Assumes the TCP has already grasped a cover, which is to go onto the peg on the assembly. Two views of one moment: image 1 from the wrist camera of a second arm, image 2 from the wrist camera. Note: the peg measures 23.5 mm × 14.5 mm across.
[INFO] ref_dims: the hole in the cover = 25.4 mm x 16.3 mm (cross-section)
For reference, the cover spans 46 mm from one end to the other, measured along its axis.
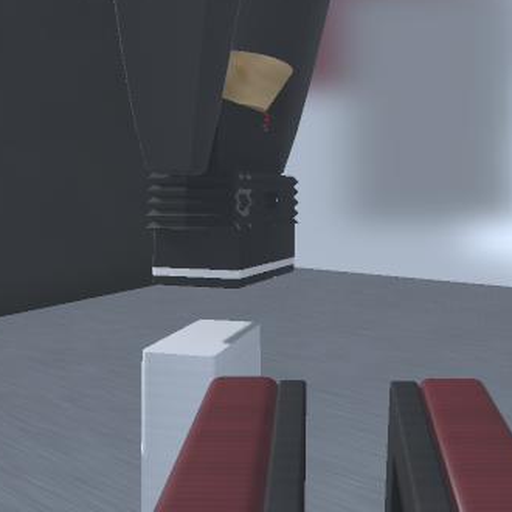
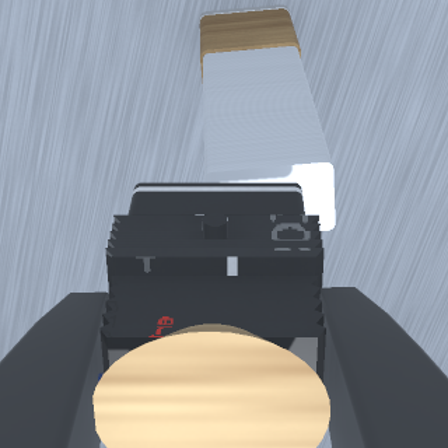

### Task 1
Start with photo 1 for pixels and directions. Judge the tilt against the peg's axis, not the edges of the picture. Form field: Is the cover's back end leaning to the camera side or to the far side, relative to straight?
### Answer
The back end leans 2° to the far side.

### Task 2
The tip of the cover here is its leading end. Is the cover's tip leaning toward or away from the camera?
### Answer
It's leaning toward the camera.

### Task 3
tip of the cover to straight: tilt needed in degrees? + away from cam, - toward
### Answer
+2°

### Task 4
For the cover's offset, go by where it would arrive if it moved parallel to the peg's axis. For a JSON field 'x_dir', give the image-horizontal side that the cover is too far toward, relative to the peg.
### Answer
right

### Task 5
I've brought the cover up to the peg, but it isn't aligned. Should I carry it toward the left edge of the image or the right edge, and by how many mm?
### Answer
The left edge, 4.6 mm

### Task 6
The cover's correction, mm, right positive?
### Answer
-4.6 mm

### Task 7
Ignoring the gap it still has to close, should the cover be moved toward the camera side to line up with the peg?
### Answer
Yes

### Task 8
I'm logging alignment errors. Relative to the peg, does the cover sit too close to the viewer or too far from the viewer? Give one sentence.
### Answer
It sits too far from the viewer.

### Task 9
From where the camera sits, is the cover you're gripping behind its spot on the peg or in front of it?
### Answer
Behind
